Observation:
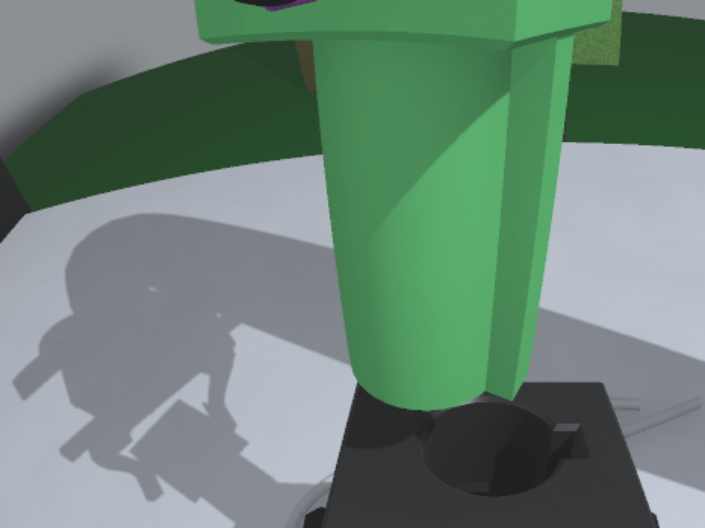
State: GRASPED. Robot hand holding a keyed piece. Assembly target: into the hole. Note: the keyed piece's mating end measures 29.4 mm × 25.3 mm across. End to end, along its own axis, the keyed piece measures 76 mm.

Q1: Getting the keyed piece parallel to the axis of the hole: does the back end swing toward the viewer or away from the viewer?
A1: away
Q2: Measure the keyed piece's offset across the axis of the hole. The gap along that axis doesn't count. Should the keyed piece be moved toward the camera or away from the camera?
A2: away from the camera
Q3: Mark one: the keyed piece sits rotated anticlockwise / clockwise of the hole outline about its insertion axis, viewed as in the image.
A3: clockwise
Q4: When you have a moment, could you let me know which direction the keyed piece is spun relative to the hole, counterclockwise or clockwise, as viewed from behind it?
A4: Clockwise
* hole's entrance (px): (491, 440)
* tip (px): (426, 355)
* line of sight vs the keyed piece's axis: 47°
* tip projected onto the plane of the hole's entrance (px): (427, 443)
